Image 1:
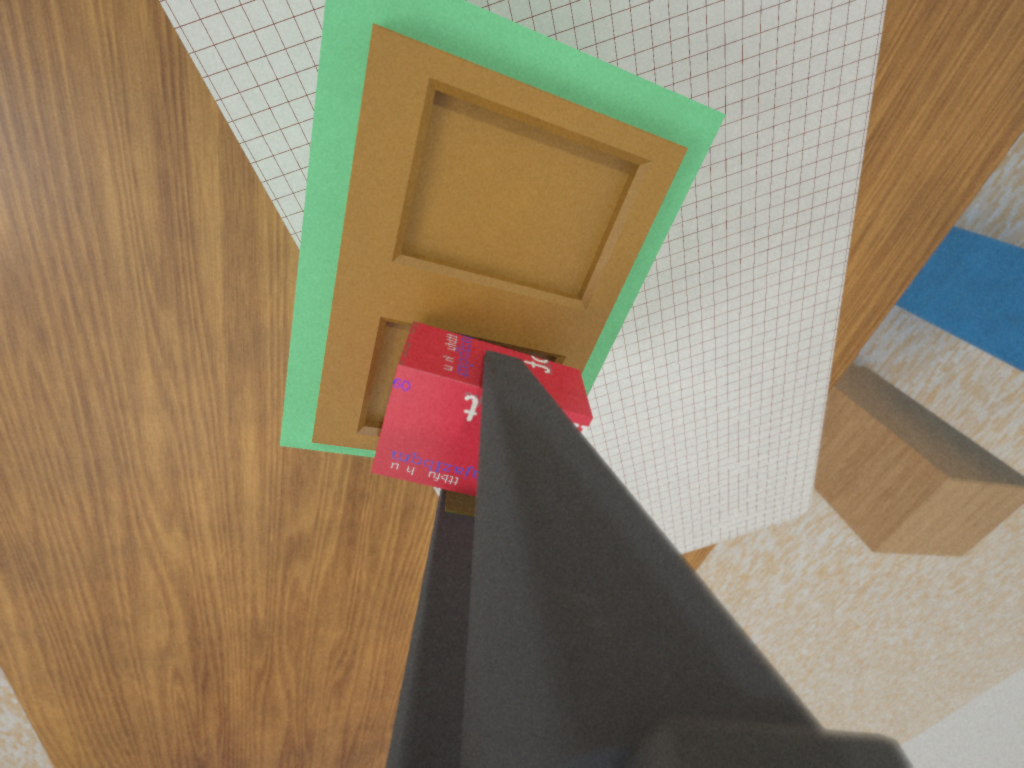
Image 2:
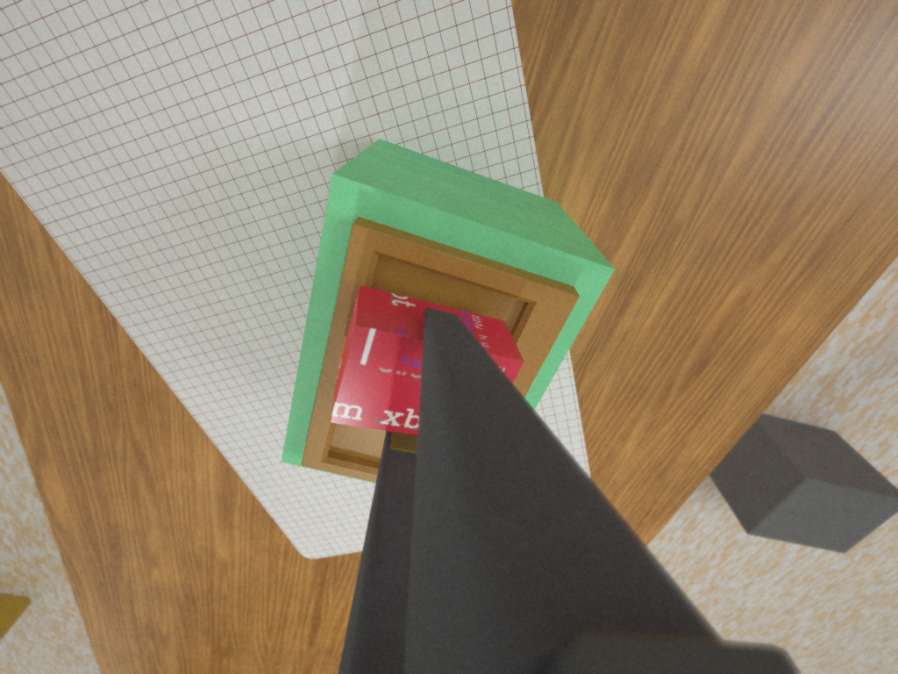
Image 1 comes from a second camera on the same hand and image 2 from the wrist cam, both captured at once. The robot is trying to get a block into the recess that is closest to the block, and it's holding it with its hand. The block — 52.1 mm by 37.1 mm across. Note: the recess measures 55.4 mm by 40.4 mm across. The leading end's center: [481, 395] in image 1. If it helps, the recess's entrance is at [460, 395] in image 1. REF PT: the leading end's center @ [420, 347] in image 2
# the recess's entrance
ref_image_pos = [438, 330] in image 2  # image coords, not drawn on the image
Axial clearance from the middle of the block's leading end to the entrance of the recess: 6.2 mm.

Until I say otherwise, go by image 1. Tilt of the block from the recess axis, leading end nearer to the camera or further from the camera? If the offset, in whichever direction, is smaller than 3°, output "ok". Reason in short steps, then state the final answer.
If it were straight, the block would be seen about 36° from end-on
It's seen about 34° from end-on
Its rear end leans 36 - 34 = 2° nearer to the camera, so its leading end points further from the camera
=> ok
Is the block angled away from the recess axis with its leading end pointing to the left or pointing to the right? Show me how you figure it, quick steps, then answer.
Leading end at [481, 395]
20 mm back along its center line: [478, 434]
If it were straight, that would be at [488, 436]
The difference has a component of 9.7 px to the left
At about 3.55 px/mm, that's 9.7 / 3.55 = 2.7 mm
Its rear end leans asin(2.7 / 20) = 8° that way, so its leading end points to the right
=> right
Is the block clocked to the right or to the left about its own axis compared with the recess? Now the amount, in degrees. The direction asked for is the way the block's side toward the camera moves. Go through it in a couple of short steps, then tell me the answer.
Across its leading end, its midline runs from [399, 373] to [557, 415]
Matched to the recess, that would run from [399, 374] to [557, 415]
So it's rolled about 1° to the right
=> right, 1°
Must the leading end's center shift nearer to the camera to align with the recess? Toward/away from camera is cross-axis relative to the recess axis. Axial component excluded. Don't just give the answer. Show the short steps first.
Image 1: leading end at [481, 395], recess at [460, 395]
Image 2: leading end at [420, 347], recess at [438, 330]
Let g be the gap along the axis, d the offset away from image 1's camera, and s the offset to the right in image 1
s ≈ 6.7 mm
In image 1 it looks 0.8 mm out along the axis: 0.58 g + 0.81 d - 0.03 s = 0.8
In image 2 it looks 6.8 mm out along the axis: 0.5 g - 0.85 d + 0.13 s = 6.8
Solving: g = 6.3 mm, d = -3.3 mm
=> no
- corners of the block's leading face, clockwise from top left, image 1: [413, 320], [579, 369], [537, 456], [387, 419]
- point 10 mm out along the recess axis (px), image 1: [462, 413]
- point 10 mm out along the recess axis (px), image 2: [437, 344]
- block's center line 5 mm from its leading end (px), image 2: [421, 355]
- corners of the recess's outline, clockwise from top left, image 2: [377, 257], [529, 305], [488, 390], [353, 353]
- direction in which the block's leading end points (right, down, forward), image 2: [-0.13, -0.54, 0.83]
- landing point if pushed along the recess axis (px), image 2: [421, 338]
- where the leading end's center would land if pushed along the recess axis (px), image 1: [478, 384]
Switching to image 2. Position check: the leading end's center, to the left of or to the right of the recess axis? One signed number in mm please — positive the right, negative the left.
-5.9
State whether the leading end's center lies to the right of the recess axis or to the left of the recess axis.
left
